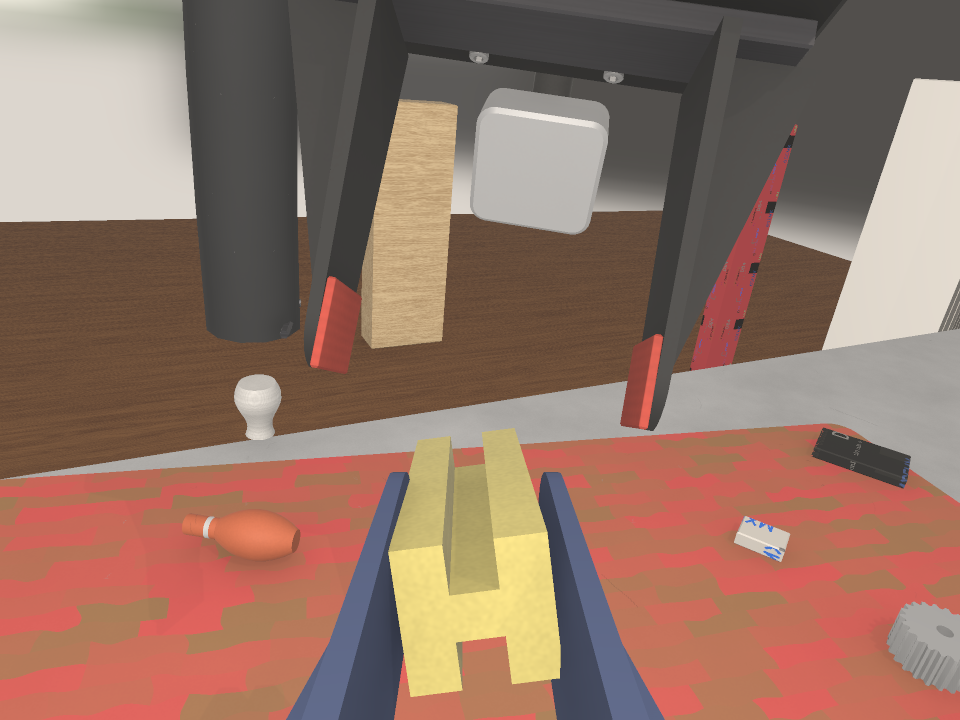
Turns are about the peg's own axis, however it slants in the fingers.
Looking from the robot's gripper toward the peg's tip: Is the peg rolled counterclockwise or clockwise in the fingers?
Counterclockwise

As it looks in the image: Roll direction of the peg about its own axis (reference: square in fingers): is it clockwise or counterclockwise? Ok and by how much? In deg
Counterclockwise, 7°

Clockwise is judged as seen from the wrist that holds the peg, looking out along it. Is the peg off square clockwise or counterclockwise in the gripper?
Counterclockwise

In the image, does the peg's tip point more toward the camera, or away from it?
Away
